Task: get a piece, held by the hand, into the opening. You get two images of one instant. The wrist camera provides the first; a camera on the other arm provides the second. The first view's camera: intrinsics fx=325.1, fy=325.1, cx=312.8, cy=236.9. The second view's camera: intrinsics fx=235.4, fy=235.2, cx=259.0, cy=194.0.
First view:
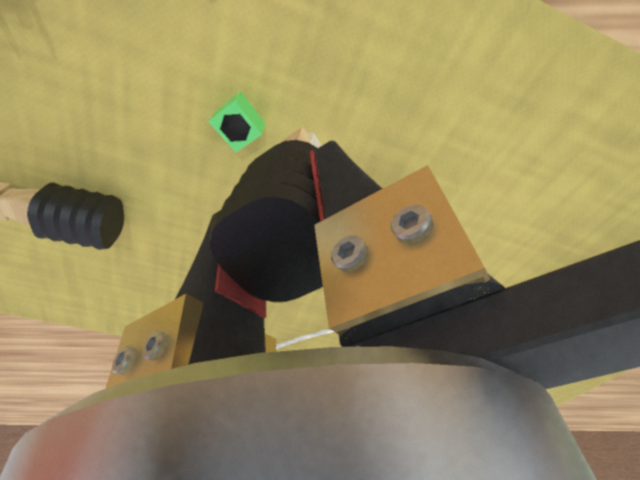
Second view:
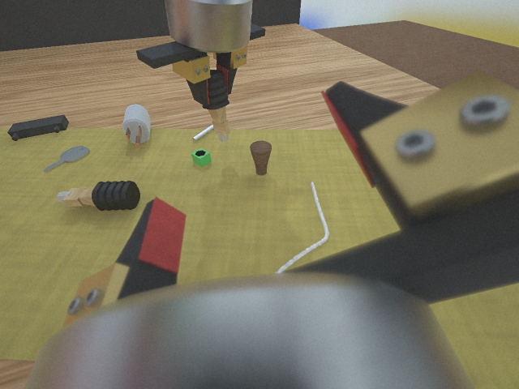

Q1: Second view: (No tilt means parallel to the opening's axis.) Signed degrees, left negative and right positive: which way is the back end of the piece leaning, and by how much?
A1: -4°
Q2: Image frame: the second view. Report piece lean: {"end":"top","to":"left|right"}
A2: {"end":"top","to":"left"}
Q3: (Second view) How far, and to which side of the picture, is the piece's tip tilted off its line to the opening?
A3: 4° to the right
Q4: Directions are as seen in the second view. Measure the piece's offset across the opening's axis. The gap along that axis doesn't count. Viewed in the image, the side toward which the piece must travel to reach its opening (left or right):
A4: Left
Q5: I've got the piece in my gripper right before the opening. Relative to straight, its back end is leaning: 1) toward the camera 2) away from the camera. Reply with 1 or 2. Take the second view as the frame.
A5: 2
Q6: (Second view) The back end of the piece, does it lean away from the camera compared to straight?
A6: Yes
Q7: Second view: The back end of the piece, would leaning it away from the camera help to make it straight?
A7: No
